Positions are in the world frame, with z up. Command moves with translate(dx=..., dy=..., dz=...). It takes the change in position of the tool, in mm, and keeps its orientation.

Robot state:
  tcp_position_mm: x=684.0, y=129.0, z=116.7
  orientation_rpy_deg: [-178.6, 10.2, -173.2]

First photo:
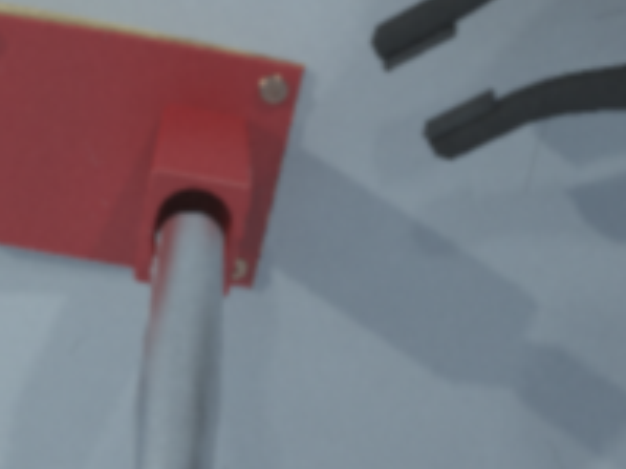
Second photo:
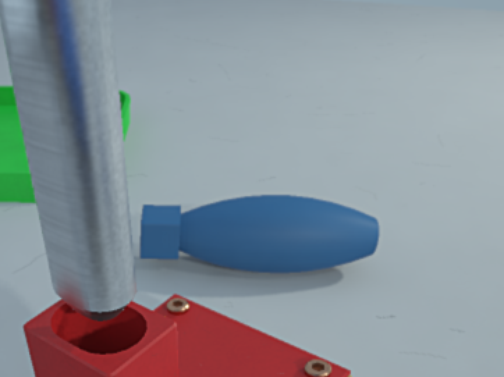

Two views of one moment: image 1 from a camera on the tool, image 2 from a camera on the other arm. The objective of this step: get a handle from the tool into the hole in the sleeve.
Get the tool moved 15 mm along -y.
translate(dx=0.0, dy=-15.0, dz=0.0)
